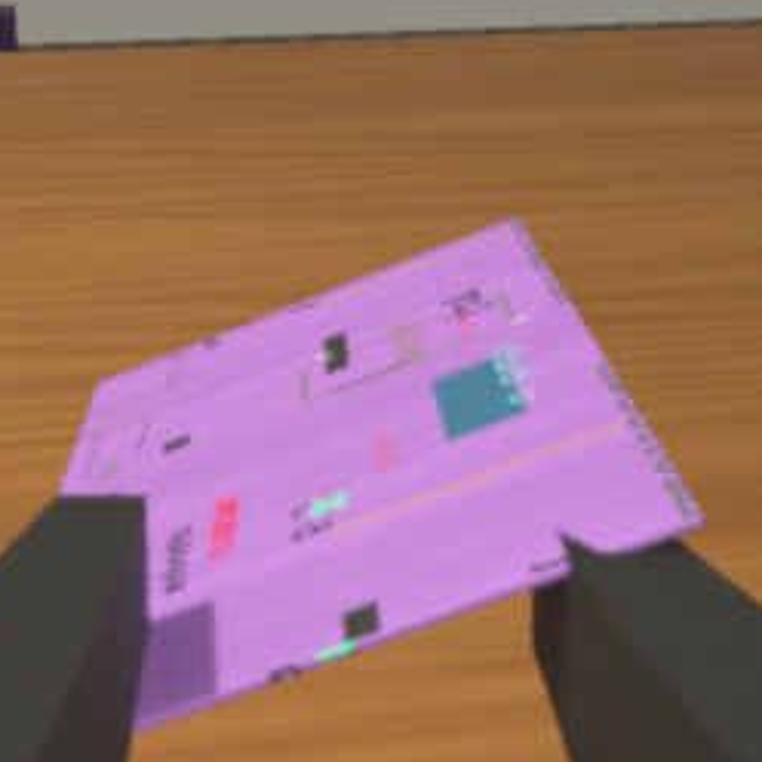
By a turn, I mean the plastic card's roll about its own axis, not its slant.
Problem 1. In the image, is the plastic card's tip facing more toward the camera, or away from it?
away
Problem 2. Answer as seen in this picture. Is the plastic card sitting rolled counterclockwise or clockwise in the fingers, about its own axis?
counterclockwise
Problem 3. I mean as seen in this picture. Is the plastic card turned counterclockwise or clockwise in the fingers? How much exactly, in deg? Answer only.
counterclockwise, 22 deg
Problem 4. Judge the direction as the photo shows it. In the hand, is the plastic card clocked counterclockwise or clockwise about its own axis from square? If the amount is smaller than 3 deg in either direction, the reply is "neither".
counterclockwise
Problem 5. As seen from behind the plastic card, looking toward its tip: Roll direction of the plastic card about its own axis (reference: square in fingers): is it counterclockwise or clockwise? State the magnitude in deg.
counterclockwise, 22 deg
